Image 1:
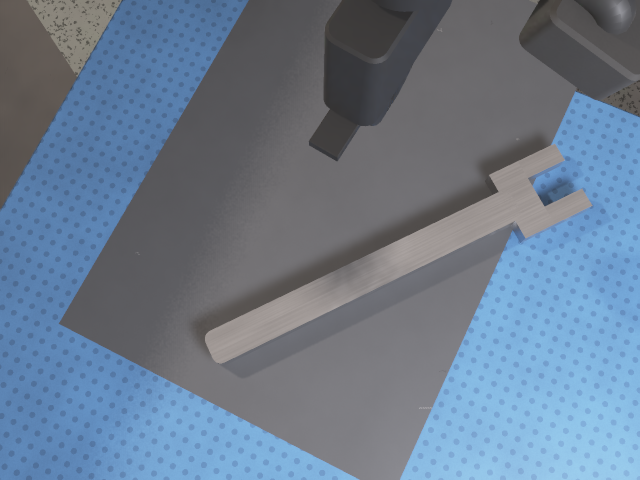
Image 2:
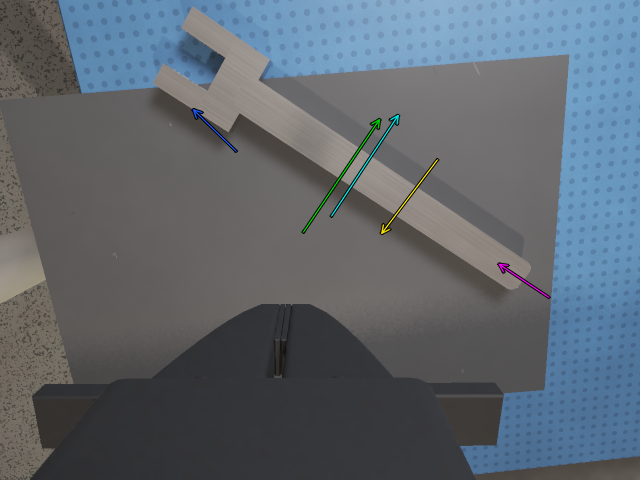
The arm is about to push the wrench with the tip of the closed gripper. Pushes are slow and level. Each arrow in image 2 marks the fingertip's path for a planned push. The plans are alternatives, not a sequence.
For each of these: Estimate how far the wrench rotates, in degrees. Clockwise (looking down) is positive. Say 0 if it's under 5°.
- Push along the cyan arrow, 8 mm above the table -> -28
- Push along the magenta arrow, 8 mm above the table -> 0
